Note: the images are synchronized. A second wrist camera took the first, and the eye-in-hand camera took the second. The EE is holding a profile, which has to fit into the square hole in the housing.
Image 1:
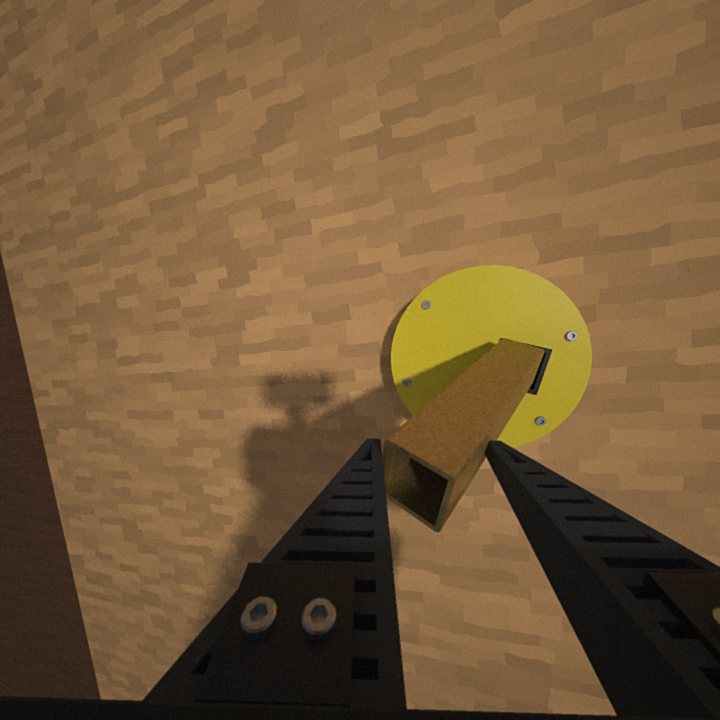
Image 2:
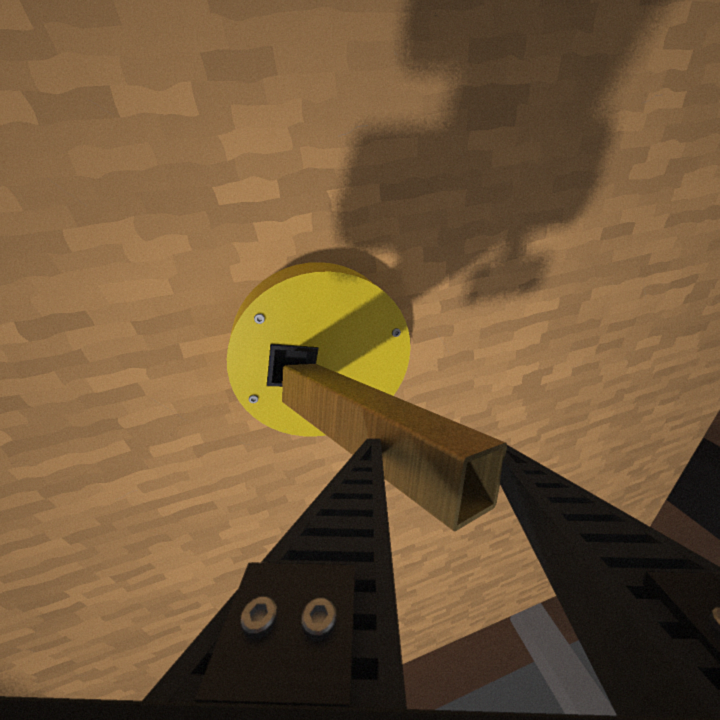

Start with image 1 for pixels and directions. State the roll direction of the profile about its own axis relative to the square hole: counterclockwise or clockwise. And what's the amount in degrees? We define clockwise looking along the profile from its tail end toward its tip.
0°

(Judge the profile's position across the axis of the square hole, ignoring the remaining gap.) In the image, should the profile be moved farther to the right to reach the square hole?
Yes

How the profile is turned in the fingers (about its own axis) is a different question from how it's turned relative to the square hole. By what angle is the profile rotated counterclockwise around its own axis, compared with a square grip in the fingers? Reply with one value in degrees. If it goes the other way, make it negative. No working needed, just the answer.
-6

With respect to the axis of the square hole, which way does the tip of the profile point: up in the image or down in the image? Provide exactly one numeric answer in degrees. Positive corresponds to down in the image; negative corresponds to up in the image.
-12

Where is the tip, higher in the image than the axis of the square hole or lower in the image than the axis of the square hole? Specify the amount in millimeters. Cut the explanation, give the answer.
4.2 mm higher

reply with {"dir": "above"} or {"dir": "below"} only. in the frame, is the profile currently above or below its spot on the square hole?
{"dir": "above"}

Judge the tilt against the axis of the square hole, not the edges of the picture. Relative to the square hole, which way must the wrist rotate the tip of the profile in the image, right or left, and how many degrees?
Left, 21 degrees
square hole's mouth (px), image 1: [519, 366]
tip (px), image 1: [516, 361]
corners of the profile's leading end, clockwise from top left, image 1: [502, 337], [545, 349], [531, 385], [491, 371]
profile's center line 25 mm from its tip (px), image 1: [502, 378]
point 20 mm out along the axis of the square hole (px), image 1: [526, 372]
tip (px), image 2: [300, 383]
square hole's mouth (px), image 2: [292, 367]
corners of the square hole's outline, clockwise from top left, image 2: [274, 349], [313, 352], [308, 384], [271, 383]
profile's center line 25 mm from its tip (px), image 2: [324, 396]
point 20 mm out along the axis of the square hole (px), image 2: [296, 386]
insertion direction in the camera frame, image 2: [-0.27, -0.45, 0.85]
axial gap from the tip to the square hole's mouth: 10.2 mm
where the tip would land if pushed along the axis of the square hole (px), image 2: [298, 373]
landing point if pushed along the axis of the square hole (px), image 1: [513, 358]

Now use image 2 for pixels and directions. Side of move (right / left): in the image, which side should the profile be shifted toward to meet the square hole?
Left

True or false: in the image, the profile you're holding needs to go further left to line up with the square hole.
True
